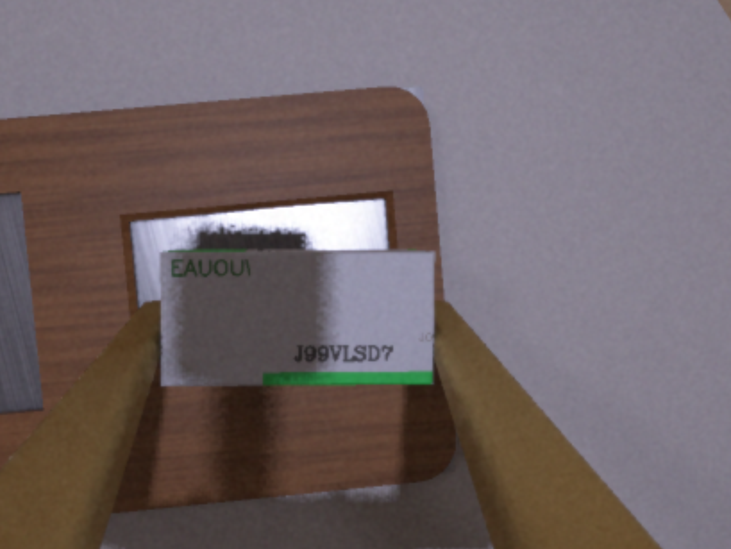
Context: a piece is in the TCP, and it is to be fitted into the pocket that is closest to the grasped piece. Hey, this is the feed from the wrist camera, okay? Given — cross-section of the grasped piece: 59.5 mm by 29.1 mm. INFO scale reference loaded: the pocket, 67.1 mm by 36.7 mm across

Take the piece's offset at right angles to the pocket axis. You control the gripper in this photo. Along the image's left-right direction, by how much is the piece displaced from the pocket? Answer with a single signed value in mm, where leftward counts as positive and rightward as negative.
-7.6 mm

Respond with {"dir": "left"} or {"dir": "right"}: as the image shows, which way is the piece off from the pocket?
{"dir": "right"}

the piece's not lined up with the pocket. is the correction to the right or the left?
to the left

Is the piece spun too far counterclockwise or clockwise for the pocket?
Clockwise

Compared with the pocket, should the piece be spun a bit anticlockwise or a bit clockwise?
anticlockwise

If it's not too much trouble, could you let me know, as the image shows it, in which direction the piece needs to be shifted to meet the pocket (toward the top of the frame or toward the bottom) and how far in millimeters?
Toward the top of the frame, 6.5 mm
